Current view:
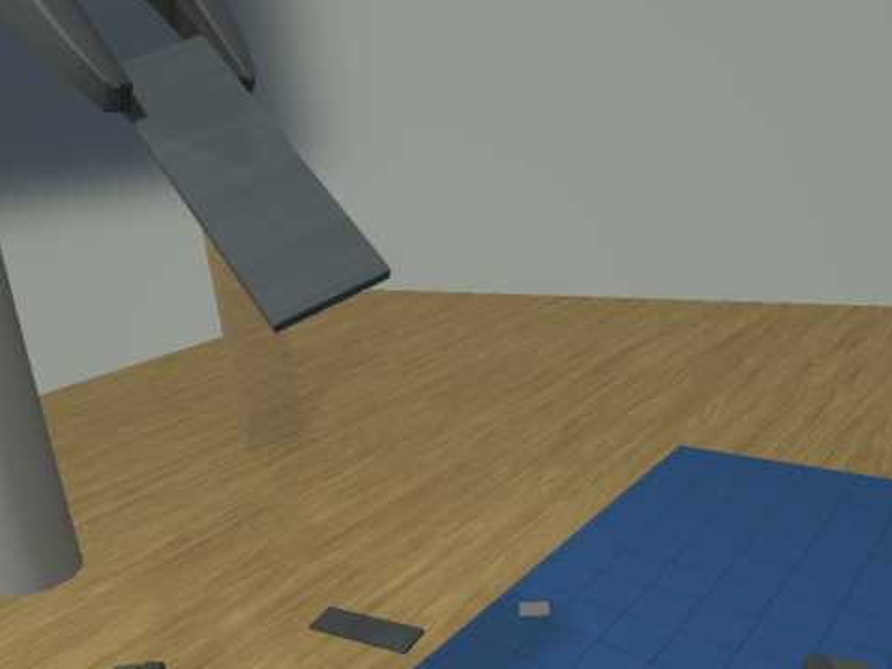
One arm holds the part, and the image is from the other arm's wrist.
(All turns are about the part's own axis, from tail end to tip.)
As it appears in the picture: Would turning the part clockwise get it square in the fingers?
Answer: yes
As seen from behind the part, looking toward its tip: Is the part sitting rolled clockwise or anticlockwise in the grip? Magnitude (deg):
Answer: 17 degrees clockwise
